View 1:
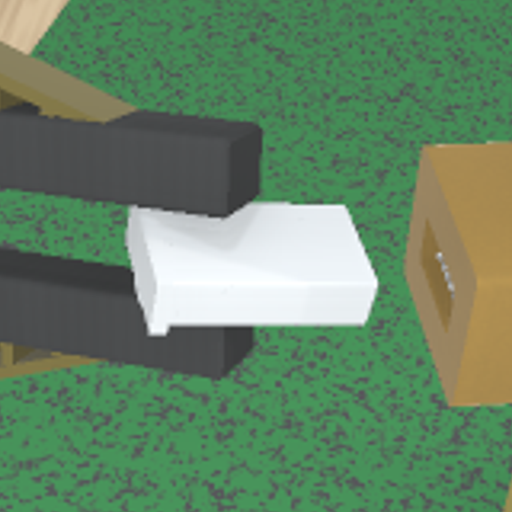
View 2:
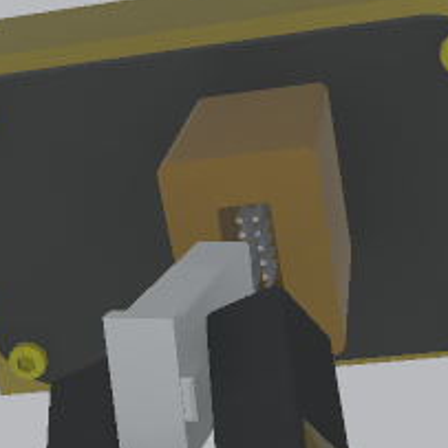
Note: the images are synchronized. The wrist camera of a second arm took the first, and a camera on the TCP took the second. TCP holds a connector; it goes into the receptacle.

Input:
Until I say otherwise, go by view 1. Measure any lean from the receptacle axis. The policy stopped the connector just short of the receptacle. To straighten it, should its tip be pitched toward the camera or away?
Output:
Its tip should be pitched toward the camera.
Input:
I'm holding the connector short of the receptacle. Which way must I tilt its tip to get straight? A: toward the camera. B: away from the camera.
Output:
A
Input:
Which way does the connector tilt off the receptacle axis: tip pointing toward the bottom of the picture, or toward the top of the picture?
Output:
Down
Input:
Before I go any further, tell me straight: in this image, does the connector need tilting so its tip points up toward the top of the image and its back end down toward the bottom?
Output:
Yes
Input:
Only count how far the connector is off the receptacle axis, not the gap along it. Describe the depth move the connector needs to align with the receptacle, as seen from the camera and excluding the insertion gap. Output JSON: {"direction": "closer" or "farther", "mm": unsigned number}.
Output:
{"direction": "farther", "mm": 0.7}
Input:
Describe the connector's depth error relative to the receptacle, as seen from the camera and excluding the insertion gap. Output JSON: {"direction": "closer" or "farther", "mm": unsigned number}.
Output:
{"direction": "closer", "mm": 0.7}
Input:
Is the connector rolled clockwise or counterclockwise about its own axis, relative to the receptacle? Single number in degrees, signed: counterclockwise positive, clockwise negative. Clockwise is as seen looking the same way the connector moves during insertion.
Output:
-3
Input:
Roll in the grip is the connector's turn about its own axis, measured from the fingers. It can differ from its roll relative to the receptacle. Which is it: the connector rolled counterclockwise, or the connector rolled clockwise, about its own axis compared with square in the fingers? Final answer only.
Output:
Clockwise
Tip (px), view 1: [356, 264]
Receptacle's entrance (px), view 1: [436, 274]
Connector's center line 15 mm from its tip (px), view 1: [236, 262]
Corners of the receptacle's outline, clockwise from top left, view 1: [426, 215], [455, 291], [446, 336], [419, 259]
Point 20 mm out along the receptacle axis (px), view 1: [275, 282]
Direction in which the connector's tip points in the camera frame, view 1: [0.95, -0.05, 0.31]
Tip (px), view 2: [228, 302]
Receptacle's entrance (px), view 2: [252, 261]
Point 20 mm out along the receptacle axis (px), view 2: [232, 336]
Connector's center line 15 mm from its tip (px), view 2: [186, 352]
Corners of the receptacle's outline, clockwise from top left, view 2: [215, 208], [269, 202], [288, 312], [236, 317]
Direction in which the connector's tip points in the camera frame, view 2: [0.29, -0.24, 0.93]
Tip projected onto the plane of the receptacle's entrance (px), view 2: [239, 266]
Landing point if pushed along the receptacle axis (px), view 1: [437, 260]
